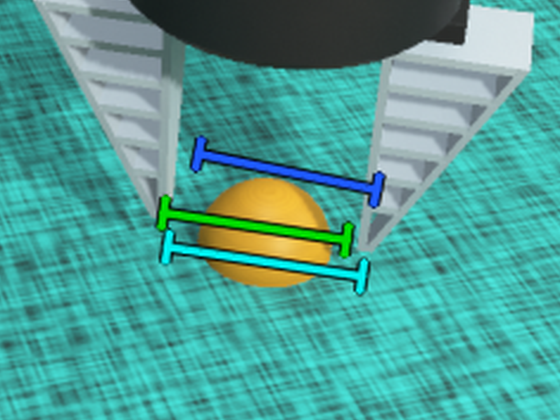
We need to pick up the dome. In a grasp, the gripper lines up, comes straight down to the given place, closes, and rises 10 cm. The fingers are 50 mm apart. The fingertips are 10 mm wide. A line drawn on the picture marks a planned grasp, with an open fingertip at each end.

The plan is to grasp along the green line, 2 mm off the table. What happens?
It's held firmly, and lifts cleanly.
